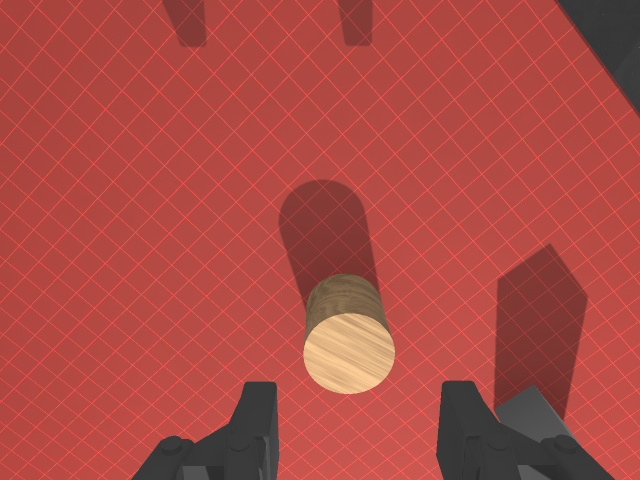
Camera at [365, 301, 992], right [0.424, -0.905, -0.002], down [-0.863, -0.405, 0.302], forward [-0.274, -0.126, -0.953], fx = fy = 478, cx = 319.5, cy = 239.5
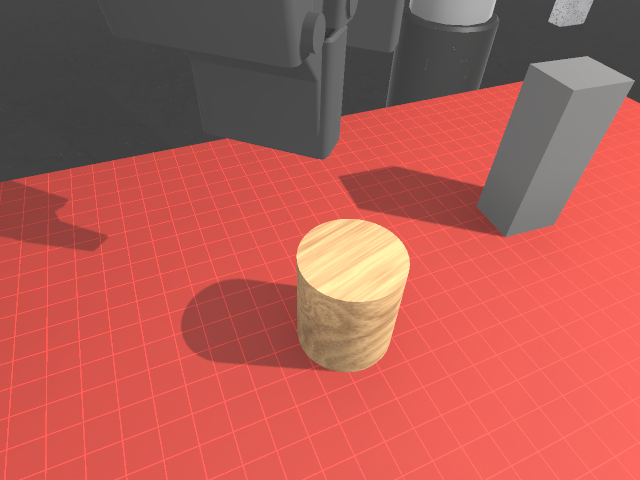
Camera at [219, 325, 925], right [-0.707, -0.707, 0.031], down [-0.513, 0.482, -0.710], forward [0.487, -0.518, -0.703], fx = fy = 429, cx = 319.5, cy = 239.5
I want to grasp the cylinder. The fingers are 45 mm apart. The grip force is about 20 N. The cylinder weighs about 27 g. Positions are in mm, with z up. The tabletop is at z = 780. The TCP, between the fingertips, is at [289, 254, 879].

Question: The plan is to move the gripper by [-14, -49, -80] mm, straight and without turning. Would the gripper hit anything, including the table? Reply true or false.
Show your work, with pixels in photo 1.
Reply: Path of the gripper's tip: [358, 420] to [426, 366]
Height above the table: 99 mm to 19 mm
After 68 mm, a finger hits the cylinder at [356, 393].
Answer: true

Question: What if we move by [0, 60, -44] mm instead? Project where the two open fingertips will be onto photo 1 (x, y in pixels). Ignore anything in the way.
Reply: [134, 277] and [261, 276]

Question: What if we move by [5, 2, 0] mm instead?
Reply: [276, 404] and [439, 404]

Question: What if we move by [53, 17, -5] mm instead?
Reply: [304, 225] and [480, 224]
